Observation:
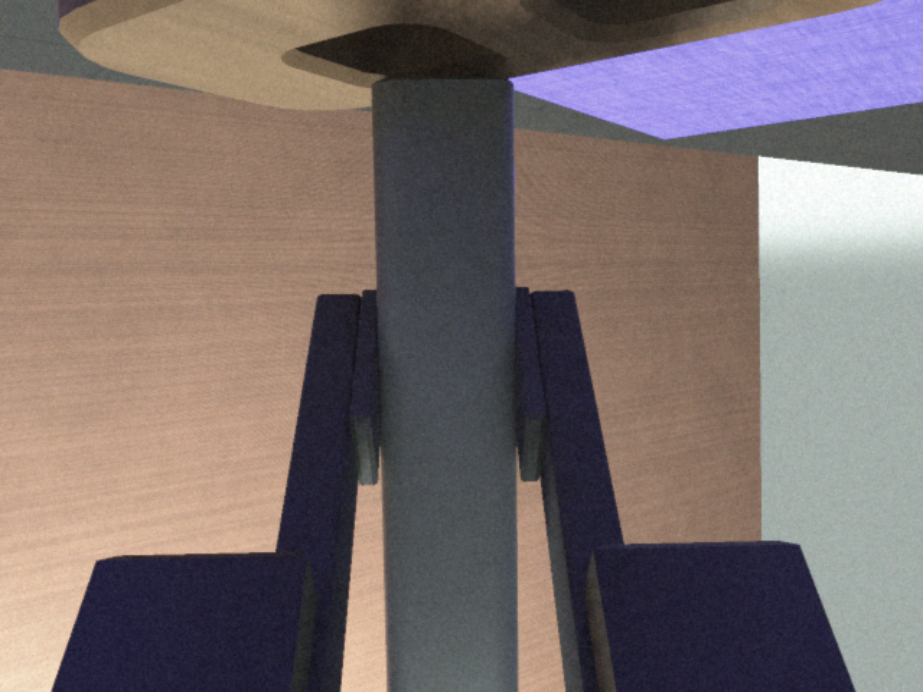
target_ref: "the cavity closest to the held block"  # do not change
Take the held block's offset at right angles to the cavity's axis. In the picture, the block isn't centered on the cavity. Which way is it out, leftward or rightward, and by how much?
Rightward, 4.7 mm

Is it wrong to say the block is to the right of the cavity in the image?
No

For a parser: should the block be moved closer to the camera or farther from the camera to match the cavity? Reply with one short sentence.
It should be moved closer to the camera.

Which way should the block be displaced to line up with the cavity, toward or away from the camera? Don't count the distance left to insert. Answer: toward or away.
toward

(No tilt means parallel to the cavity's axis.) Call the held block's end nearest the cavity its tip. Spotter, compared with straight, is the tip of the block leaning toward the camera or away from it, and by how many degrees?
Toward the camera, 2°
